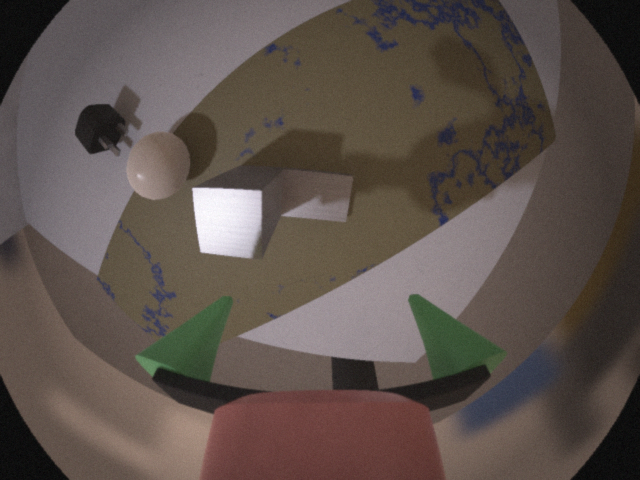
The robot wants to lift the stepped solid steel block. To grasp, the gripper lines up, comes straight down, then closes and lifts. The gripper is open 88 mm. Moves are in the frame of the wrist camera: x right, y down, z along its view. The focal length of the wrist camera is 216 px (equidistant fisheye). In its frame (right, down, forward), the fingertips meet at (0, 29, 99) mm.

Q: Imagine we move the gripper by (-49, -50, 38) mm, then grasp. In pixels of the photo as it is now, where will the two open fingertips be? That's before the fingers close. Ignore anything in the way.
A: (192, 212) and (313, 207)

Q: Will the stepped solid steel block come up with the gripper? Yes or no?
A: Yes
